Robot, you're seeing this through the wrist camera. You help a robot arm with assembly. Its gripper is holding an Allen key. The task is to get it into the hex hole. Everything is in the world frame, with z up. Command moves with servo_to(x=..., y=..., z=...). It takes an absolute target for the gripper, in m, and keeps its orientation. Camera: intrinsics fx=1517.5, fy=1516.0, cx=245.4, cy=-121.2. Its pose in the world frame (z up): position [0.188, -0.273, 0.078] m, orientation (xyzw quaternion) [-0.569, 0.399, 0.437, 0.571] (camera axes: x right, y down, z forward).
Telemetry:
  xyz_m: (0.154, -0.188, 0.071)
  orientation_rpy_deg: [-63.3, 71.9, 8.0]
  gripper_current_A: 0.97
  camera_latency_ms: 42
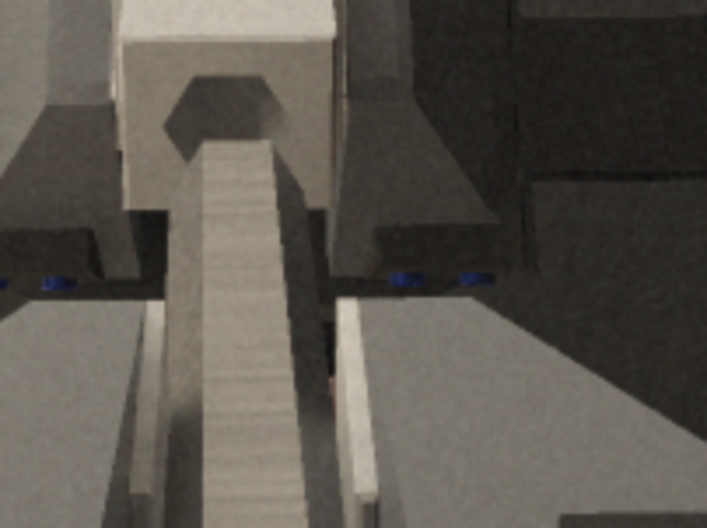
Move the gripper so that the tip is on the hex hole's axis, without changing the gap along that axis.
servo_to(x=0.153, y=-0.188, z=0.071)
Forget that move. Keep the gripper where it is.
servo_to(x=0.154, y=-0.188, z=0.071)
